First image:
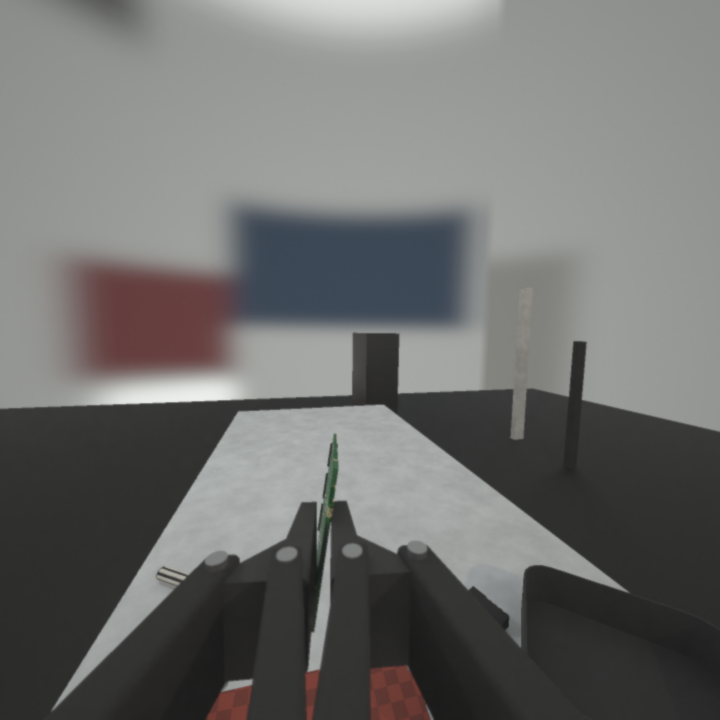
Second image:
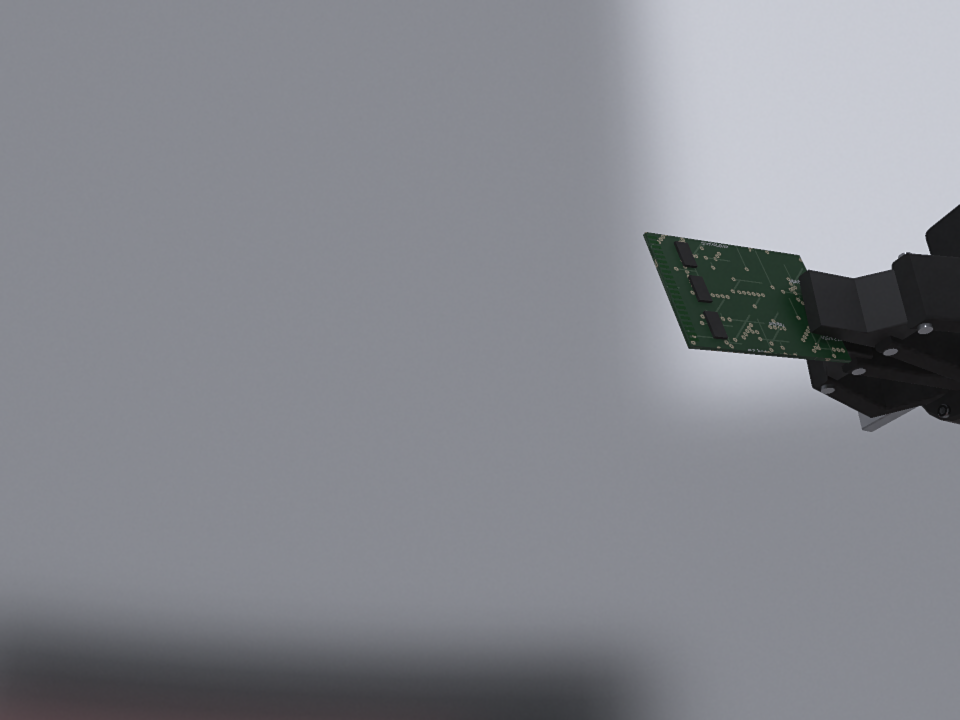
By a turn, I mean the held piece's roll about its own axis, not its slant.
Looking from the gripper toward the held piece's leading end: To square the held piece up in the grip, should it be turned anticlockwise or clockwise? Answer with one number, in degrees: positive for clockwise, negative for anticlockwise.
-8.6
